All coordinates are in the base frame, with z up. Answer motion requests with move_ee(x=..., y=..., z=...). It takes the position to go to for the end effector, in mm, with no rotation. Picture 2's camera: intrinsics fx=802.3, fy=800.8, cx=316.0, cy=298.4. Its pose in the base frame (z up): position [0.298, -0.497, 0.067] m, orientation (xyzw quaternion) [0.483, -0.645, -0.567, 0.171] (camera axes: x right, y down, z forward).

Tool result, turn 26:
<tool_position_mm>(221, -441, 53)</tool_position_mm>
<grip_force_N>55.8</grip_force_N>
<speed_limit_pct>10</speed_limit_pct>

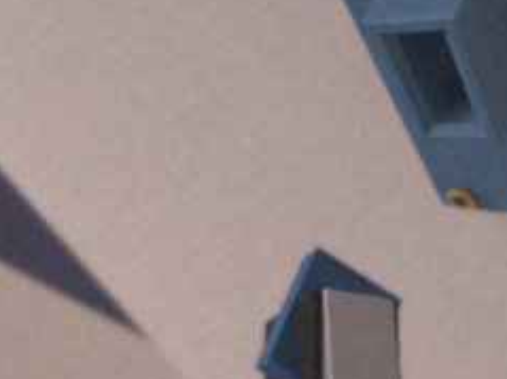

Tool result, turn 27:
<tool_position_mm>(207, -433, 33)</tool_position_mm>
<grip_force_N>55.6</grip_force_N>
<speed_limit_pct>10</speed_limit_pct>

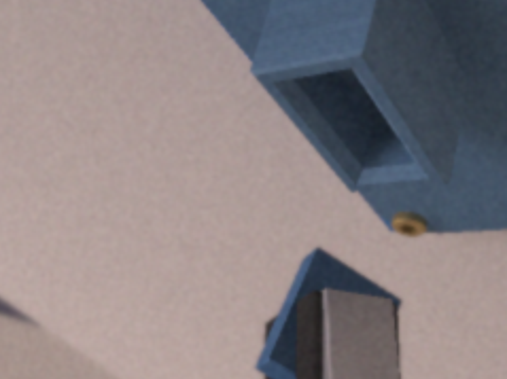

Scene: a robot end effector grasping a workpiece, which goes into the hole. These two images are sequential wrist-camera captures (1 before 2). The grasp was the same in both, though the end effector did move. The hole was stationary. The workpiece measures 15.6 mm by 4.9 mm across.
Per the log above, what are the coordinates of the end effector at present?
(207, -433, 33)
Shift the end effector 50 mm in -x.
move_ee(x=157, y=-433, z=33)
